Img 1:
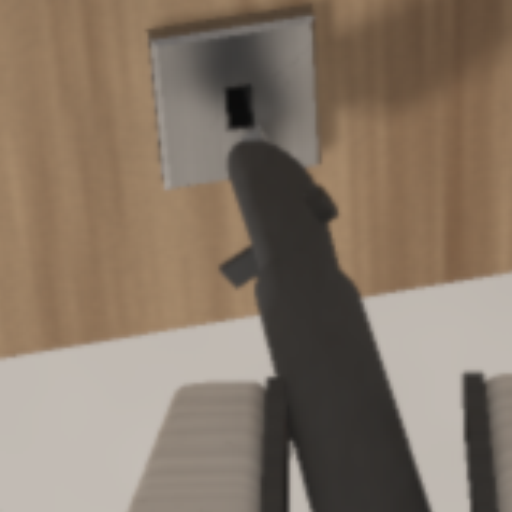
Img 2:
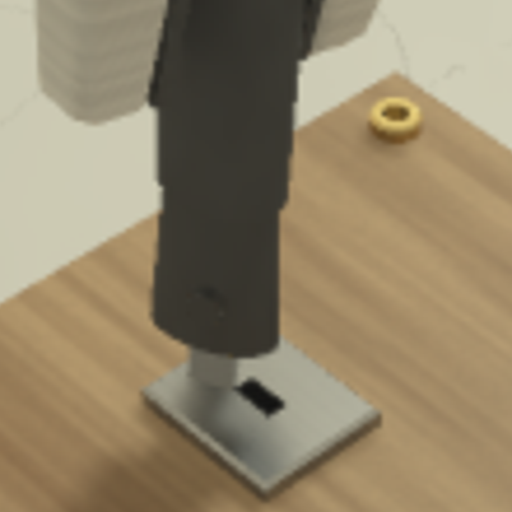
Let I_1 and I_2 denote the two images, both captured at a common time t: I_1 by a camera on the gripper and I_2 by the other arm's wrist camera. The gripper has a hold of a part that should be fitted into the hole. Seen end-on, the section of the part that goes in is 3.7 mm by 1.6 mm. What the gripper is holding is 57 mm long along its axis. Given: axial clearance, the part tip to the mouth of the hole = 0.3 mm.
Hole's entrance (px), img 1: [239, 107]
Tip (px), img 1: [263, 146]
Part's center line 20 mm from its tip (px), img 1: [311, 308]
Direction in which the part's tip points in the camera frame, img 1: [-0.15, -0.46, 0.87]
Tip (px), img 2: [212, 377]
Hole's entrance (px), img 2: [260, 397]
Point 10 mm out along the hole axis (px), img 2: [257, 297]
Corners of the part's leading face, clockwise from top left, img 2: [193, 364], [237, 376], [232, 391], [187, 378]
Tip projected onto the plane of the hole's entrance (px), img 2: [212, 380]
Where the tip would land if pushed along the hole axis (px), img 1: [262, 143]
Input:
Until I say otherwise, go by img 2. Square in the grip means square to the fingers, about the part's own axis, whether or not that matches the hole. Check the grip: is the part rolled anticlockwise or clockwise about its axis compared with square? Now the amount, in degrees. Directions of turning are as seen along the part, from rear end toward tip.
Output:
32° anticlockwise
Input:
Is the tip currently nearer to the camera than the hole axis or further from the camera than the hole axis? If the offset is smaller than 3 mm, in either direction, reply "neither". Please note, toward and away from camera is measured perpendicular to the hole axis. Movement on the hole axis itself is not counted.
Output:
neither
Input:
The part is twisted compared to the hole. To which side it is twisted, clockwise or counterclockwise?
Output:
Counterclockwise
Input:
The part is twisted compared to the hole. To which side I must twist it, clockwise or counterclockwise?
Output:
Clockwise
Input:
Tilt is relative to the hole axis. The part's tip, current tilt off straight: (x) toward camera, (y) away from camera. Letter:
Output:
y
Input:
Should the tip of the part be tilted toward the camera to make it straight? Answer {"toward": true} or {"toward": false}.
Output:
{"toward": true}
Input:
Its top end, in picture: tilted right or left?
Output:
right
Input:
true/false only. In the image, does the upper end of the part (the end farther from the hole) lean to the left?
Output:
false
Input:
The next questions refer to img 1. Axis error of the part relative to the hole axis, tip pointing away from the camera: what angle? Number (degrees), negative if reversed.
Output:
6
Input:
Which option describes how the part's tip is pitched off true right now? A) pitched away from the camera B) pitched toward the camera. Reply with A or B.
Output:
A
